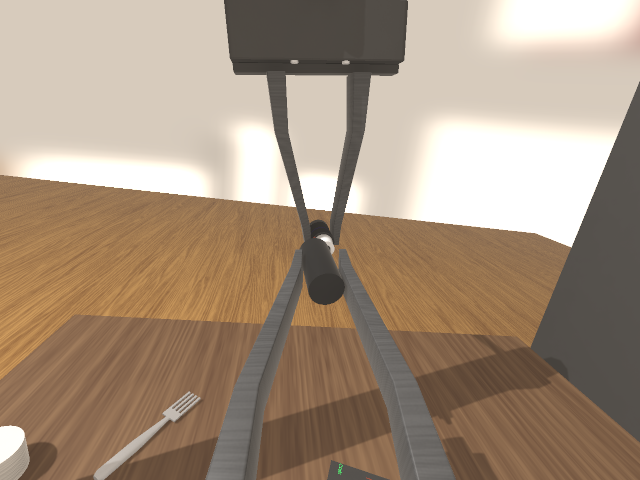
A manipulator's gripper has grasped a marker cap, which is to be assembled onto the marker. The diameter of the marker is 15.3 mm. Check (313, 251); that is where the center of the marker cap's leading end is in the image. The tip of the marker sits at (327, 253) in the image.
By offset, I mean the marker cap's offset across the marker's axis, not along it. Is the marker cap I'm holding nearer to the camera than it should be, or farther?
It's nearer than it should be.
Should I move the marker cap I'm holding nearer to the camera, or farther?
I should move it farther.
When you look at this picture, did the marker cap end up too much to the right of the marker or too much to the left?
left
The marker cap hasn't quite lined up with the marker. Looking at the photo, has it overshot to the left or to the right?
It has overshot to the left.
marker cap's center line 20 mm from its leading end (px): (318, 266)
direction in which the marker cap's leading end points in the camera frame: [-0.17, -0.41, 0.90]
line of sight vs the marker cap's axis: 28°
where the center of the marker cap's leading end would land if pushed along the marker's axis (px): (310, 240)
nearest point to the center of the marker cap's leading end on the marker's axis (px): (331, 265)
